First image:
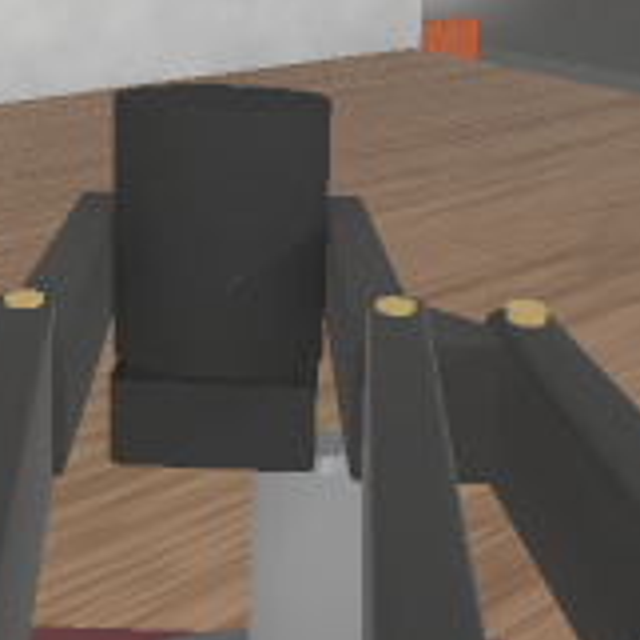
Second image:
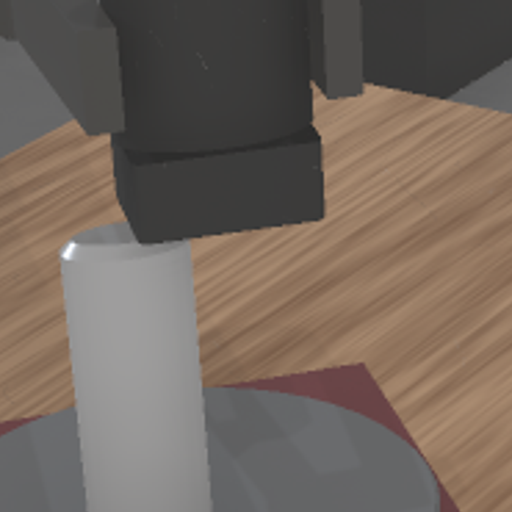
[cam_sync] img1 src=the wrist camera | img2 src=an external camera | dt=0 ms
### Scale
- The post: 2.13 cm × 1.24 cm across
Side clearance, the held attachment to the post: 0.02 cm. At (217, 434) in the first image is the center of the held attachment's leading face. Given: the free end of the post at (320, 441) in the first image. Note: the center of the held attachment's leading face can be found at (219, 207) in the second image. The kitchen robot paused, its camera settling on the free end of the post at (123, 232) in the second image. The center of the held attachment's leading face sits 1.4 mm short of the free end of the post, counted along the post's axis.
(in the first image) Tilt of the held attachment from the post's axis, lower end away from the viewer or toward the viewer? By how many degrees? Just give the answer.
0°
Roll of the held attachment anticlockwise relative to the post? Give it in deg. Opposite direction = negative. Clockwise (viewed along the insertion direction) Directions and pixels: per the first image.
-1
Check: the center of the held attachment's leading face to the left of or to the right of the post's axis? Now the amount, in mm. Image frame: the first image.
left, 16 mm
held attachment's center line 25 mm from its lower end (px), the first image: (219, 282)
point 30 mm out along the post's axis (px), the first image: (326, 259)
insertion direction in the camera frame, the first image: [-0.02, 0.98, 0.17]
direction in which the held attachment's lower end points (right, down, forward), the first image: [-0.02, 0.98, 0.17]
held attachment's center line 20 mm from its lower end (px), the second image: (210, 89)
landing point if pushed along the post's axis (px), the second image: (220, 215)
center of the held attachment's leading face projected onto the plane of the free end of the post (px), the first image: (217, 442)
